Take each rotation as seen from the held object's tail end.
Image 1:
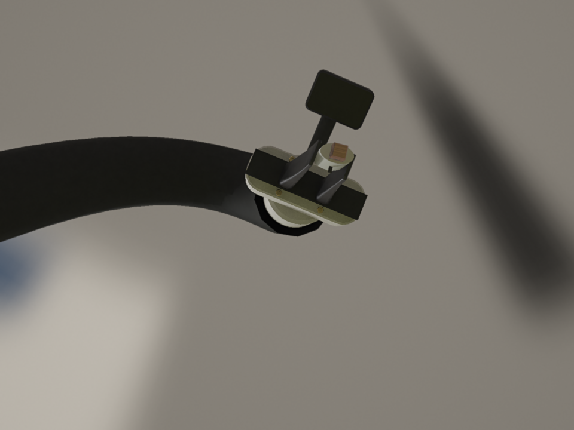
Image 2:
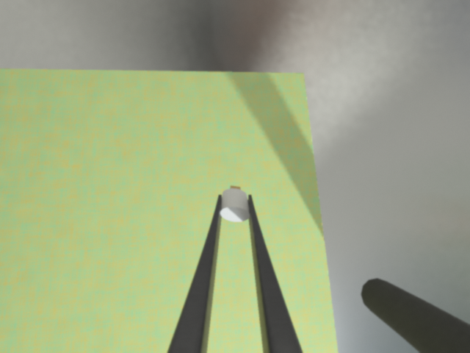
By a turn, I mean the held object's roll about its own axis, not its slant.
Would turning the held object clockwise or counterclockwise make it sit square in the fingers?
Counterclockwise

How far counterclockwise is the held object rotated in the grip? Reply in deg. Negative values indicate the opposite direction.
-9.3
